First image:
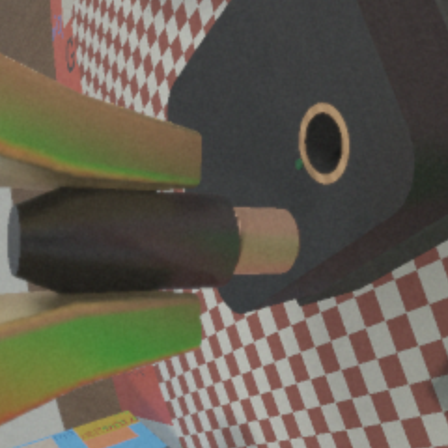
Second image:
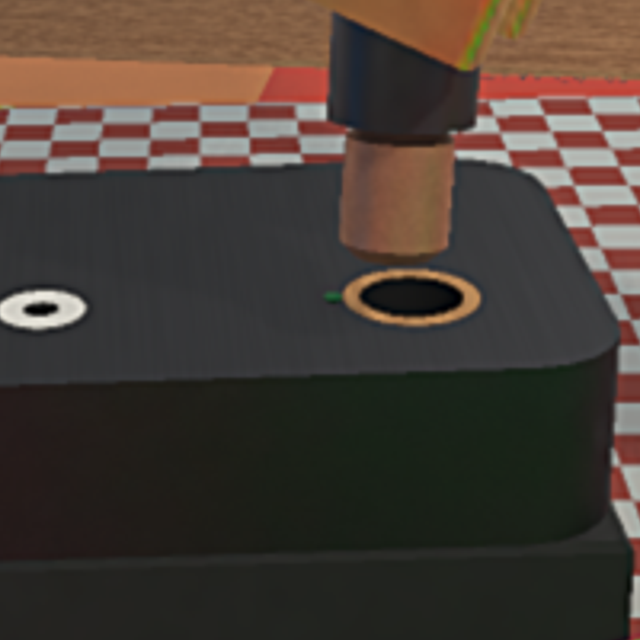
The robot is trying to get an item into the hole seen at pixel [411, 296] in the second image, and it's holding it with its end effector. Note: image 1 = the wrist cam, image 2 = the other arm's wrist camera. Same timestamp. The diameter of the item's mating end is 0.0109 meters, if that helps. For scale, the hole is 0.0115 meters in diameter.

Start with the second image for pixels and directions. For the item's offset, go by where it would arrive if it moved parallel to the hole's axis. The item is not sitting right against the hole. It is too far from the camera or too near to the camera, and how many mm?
Too near to the camera, by 15.9 mm.
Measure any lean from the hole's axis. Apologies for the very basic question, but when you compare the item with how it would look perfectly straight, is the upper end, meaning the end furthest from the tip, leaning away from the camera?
Yes
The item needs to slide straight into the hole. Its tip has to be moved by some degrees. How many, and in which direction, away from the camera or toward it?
10 degrees, away from the camera.
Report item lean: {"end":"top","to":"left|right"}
{"end":"top","to":"right"}
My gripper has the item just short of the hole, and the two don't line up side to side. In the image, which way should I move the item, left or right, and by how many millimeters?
Right, 2.1 mm
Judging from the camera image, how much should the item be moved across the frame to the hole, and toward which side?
2.1 mm toward the right
